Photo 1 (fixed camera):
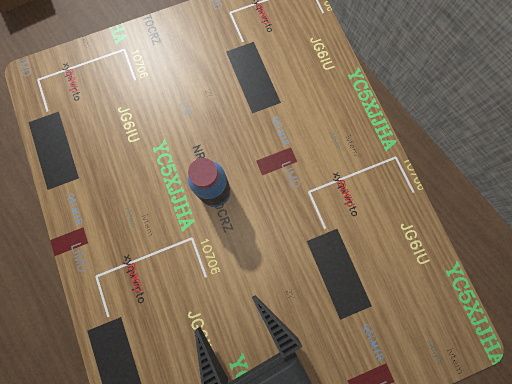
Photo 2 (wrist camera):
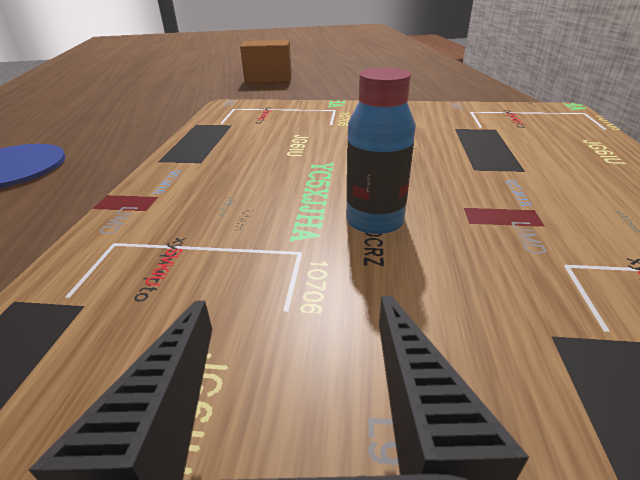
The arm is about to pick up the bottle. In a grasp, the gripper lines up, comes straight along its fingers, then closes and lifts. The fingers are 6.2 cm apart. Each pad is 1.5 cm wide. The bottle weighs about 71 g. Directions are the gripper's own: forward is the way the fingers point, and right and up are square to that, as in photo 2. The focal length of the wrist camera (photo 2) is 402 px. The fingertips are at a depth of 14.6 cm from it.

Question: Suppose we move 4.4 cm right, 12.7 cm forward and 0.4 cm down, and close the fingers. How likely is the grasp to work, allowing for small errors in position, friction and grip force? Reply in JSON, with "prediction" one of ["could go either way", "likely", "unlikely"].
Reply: {"prediction": "likely"}

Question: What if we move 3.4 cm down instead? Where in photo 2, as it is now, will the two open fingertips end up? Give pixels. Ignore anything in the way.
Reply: (224, 374) and (374, 370)
